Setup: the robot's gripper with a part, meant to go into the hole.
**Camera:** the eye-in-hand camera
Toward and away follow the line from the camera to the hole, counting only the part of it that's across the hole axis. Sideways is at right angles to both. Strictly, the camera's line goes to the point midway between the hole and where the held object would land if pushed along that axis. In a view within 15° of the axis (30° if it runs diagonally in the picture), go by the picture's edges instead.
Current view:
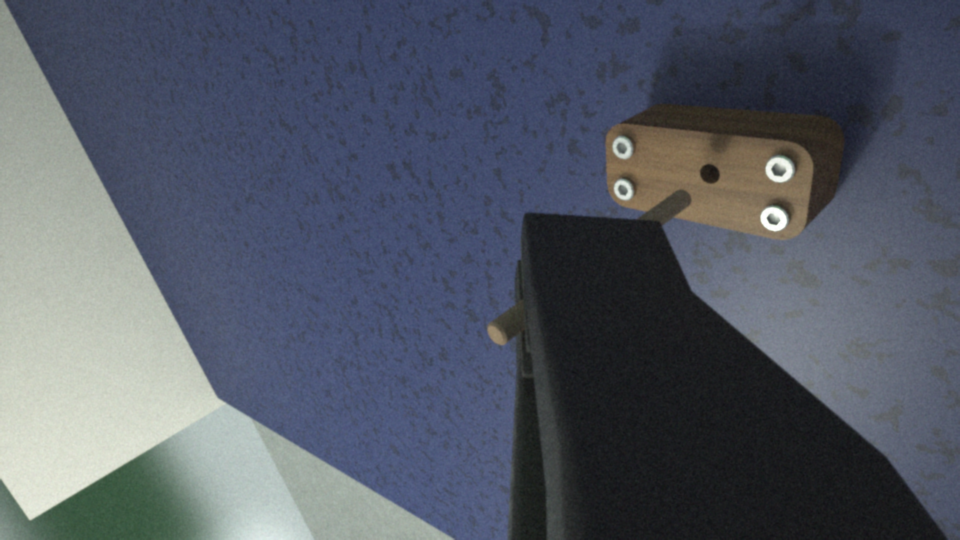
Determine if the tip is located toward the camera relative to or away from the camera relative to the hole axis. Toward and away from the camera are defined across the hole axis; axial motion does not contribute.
away

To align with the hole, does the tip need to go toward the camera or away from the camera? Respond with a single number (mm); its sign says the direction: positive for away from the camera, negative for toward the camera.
-3

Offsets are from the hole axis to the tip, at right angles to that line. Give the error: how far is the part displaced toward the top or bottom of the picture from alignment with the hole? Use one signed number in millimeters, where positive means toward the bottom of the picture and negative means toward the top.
+1 mm

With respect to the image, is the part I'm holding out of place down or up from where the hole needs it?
down
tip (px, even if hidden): (683, 197)
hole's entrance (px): (709, 173)
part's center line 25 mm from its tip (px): (614, 247)
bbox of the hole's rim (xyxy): [699, 163, 719, 183]
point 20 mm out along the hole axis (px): (660, 209)
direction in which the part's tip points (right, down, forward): [0.70, -0.43, 0.57]
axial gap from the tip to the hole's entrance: 8 mm
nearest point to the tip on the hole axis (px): (690, 188)
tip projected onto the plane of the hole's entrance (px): (703, 183)
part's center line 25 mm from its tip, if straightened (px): (614, 247)
